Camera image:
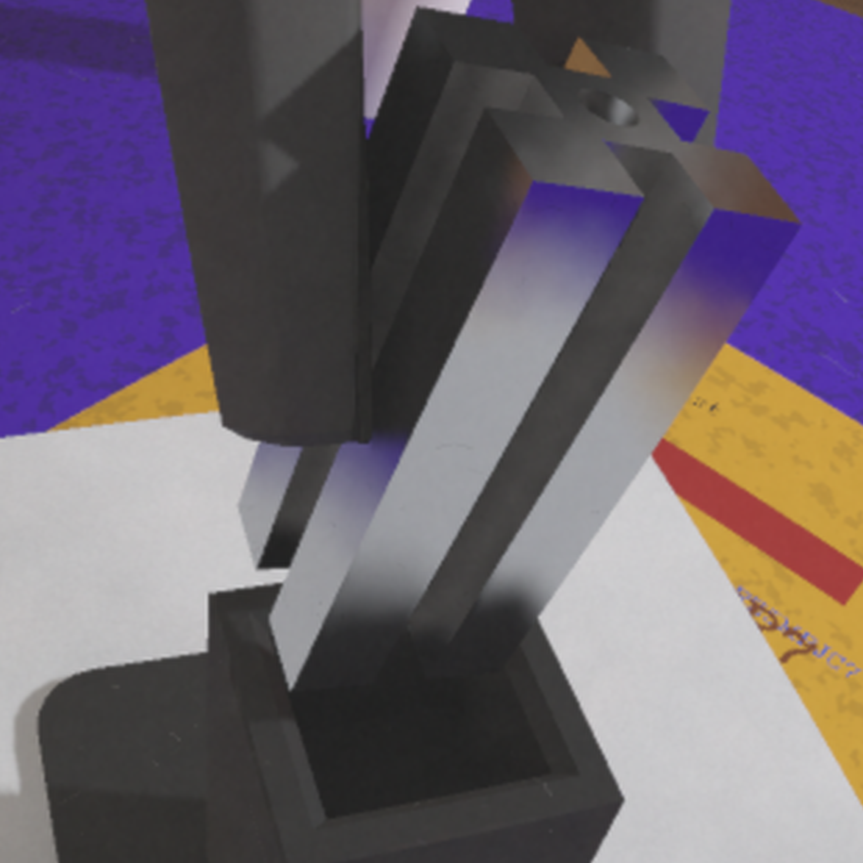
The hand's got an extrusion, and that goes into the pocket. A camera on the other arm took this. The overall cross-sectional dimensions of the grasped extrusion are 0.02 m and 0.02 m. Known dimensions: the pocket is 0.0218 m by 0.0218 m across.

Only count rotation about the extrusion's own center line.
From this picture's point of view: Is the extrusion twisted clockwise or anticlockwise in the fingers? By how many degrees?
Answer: Clockwise, 5 degrees

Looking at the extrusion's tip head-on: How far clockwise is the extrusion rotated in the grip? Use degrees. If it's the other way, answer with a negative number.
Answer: -5

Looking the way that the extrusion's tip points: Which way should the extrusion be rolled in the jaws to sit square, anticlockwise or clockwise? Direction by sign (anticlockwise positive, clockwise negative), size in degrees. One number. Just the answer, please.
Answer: +5

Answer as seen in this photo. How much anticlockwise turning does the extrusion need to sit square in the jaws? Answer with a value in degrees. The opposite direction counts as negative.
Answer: +5
